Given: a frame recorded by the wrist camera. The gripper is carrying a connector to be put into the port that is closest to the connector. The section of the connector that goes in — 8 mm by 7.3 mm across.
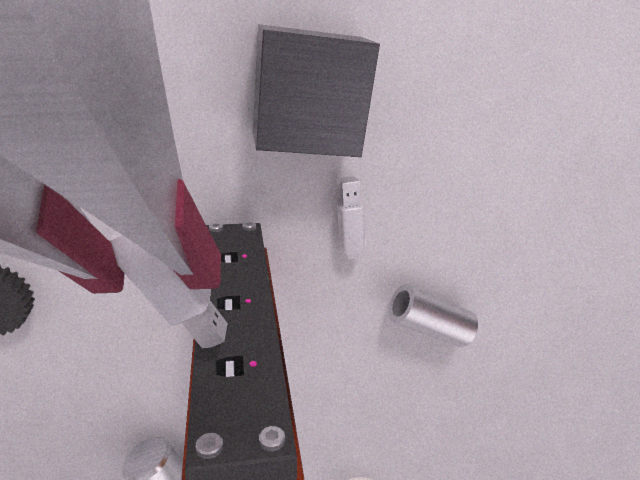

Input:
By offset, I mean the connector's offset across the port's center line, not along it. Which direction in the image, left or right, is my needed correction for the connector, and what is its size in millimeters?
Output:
Right, 3 mm
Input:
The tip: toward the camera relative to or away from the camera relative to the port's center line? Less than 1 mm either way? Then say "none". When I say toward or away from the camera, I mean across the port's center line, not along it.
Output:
away
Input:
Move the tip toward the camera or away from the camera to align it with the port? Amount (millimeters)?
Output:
toward, 2 mm
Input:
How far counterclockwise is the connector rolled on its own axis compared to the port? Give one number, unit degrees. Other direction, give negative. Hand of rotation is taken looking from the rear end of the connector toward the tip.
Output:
-7.5
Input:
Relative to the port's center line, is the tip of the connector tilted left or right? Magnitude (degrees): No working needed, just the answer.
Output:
right, 28.0°
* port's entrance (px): (229, 366)
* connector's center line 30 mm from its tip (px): (151, 258)
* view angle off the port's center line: 48.8°
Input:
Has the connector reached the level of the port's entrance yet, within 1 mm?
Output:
no
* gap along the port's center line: 9 mm
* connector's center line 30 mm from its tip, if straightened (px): (207, 244)
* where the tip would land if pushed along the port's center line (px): (217, 362)
